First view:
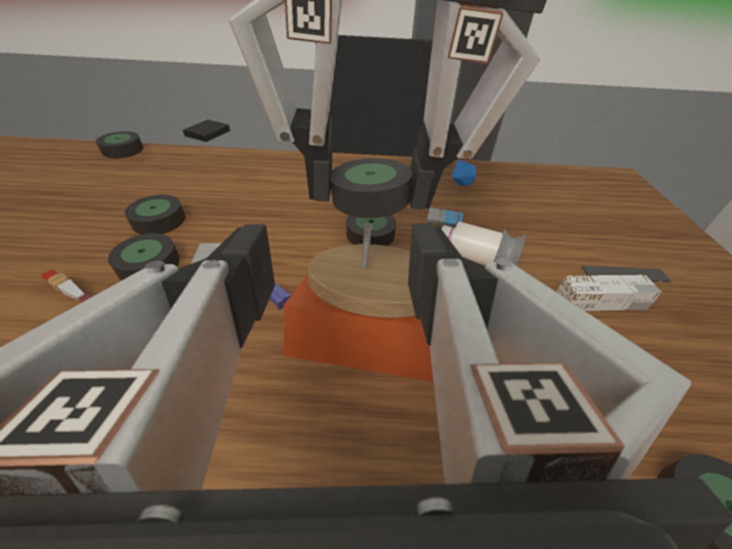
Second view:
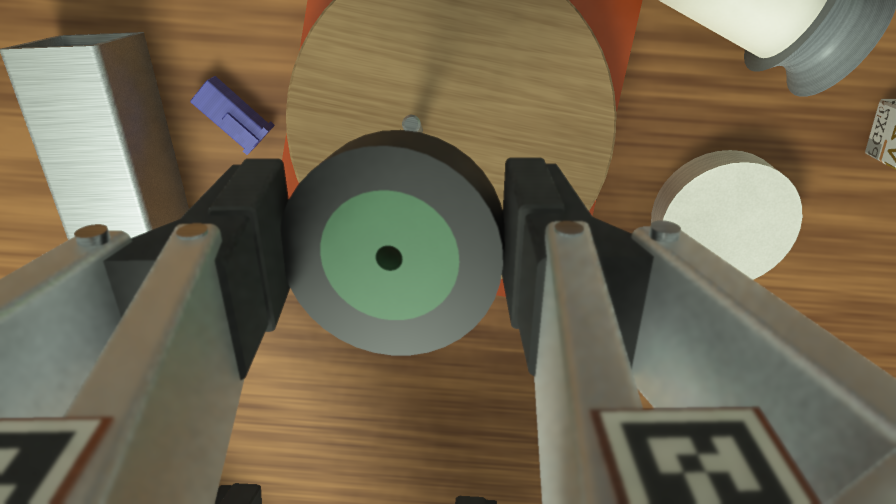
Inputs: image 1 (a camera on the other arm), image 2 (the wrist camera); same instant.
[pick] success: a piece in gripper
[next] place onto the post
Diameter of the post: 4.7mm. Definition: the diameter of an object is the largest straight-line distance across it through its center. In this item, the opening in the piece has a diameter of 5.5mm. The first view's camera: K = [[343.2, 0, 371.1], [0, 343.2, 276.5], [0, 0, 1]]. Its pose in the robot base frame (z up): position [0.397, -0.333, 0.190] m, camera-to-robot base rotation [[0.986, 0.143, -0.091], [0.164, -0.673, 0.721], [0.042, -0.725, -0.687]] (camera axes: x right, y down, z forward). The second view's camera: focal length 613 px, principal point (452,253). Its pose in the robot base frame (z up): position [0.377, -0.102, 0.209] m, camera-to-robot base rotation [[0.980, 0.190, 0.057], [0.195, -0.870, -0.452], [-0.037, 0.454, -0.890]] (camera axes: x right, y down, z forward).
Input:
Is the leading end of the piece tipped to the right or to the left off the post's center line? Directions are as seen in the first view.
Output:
Right

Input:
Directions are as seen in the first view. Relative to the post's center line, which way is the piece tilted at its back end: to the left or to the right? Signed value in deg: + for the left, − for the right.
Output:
7

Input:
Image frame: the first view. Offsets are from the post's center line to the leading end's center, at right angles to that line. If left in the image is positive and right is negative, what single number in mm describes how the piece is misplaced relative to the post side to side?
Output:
-0.7 mm

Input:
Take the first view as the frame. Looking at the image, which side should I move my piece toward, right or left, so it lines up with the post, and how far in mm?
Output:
Left, 0.7 mm

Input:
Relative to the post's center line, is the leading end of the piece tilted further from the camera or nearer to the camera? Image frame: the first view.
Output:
Further

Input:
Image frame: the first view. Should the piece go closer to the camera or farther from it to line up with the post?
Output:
Farther
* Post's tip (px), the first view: (368,224)
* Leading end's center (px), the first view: (371,199)
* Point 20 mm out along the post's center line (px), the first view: (371,194)
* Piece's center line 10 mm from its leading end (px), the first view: (371,182)
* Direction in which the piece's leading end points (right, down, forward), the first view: [0.04, 0.77, 0.64]
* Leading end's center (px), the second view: (403,230)
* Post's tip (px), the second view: (411,123)
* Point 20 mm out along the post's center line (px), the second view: (407,118)
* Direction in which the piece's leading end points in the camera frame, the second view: [0.12, -0.39, 0.91]
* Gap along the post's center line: 22.0 mm
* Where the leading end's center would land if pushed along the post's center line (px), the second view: (407,221)
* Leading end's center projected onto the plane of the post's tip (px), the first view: (368,235)

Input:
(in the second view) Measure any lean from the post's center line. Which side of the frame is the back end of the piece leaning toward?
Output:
Left

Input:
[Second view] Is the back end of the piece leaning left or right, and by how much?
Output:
Left, 8°

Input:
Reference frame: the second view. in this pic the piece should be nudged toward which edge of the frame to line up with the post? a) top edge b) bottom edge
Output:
a

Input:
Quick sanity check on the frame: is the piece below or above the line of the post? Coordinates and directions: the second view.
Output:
Below

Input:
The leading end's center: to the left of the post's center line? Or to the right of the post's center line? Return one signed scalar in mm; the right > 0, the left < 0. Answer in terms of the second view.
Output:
-1.1

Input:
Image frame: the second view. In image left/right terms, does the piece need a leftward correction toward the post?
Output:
No
